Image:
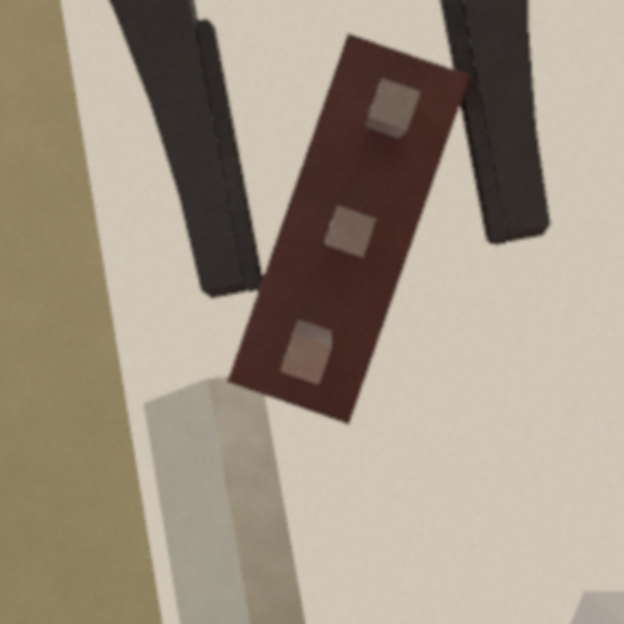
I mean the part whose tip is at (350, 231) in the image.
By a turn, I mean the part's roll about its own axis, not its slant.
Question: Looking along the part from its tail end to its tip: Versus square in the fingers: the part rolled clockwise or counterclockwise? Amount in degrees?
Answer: Counterclockwise, 30°
